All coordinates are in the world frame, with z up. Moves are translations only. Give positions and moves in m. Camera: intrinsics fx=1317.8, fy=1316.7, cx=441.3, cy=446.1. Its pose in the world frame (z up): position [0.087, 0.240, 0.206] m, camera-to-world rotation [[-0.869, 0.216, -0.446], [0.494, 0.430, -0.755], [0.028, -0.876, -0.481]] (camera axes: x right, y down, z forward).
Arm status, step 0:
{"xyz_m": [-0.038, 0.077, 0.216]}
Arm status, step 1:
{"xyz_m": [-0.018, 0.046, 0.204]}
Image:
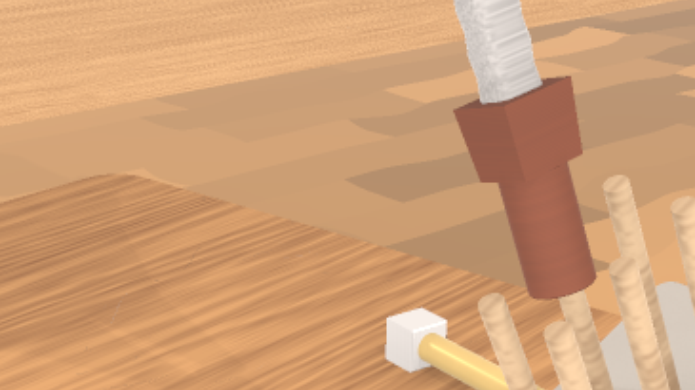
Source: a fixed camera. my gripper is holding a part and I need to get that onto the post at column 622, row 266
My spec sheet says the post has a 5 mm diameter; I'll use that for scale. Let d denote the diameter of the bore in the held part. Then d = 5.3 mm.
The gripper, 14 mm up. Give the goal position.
[-0.018, 0.046, 0.218]
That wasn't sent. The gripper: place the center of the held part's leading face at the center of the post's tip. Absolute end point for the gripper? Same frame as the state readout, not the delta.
[-0.029, 0.048, 0.206]
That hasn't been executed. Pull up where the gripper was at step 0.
[-0.038, 0.077, 0.216]
